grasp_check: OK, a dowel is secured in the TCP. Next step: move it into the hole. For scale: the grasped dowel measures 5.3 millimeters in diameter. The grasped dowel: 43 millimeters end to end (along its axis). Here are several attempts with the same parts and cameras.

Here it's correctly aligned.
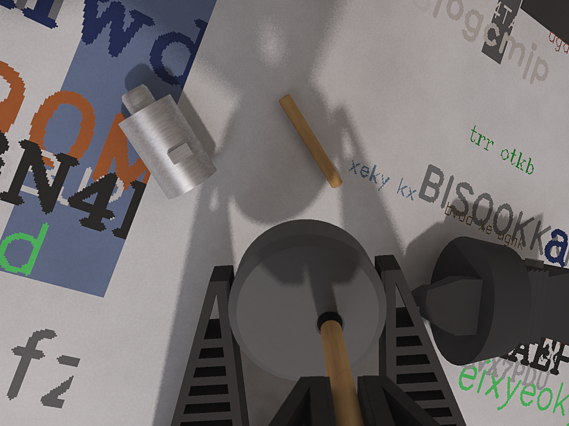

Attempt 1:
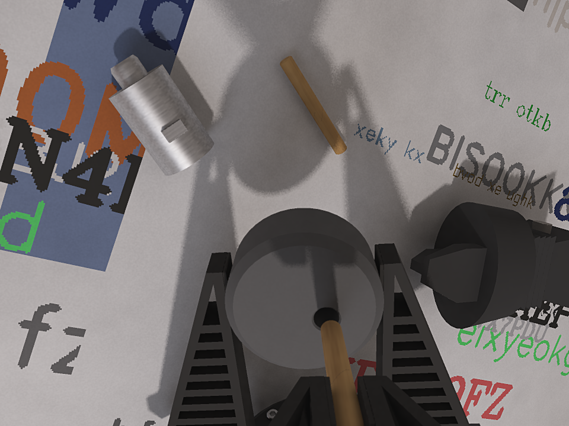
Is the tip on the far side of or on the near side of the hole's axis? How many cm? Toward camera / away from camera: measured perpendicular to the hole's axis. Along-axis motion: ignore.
0.08 cm to the far side
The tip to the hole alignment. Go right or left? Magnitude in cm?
0.09 cm left
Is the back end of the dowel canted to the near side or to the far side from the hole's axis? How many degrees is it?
9° to the near side

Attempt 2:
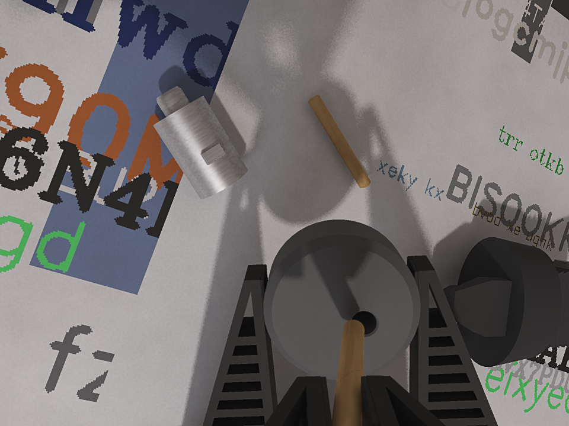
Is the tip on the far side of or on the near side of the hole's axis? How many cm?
0.16 cm to the near side
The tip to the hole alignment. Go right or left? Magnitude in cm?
0.29 cm right

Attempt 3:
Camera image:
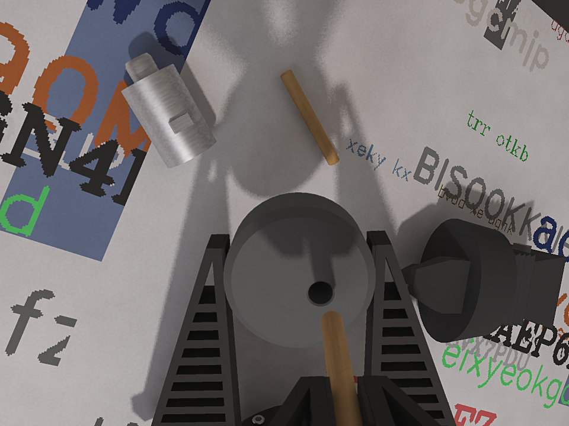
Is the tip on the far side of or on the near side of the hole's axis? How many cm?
0.29 cm to the far side
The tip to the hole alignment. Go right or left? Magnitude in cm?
0.17 cm left
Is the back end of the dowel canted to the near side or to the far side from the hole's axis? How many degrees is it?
3° to the far side

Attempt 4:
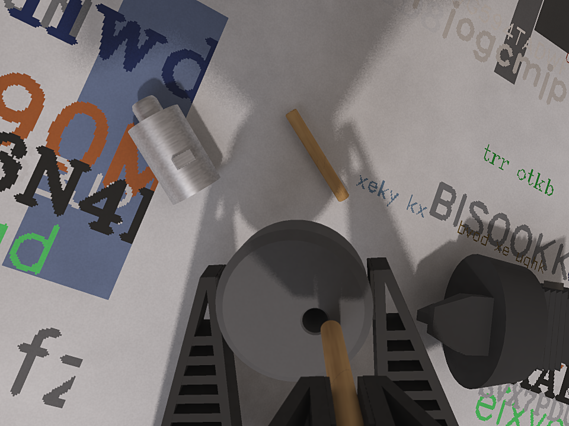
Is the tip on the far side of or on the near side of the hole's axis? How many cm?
0.12 cm to the far side
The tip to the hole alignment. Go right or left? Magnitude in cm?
0.41 cm left
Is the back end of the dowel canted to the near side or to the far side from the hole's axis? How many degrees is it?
5° to the far side

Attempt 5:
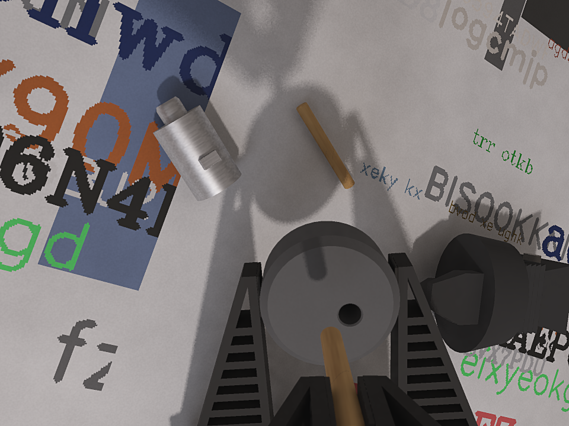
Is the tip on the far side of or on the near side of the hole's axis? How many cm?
0.46 cm to the near side
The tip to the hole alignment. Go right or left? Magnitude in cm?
0.64 cm right
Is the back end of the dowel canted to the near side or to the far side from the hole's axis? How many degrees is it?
5° to the near side

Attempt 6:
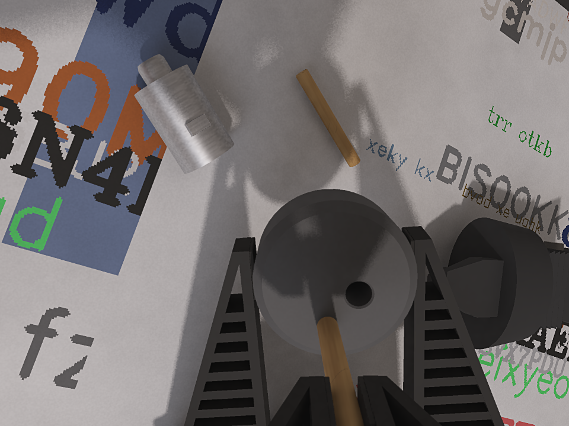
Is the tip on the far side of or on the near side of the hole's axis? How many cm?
0.59 cm to the far side
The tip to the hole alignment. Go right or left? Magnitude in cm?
0.96 cm right
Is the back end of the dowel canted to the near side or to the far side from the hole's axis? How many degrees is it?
2° to the far side

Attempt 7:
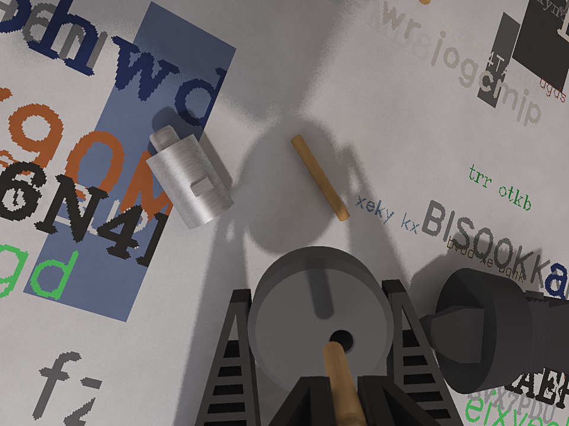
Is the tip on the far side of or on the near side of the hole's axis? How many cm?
0.30 cm to the near side
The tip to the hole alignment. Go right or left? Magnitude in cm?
0.28 cm right
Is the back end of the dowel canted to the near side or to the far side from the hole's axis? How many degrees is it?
7° to the near side
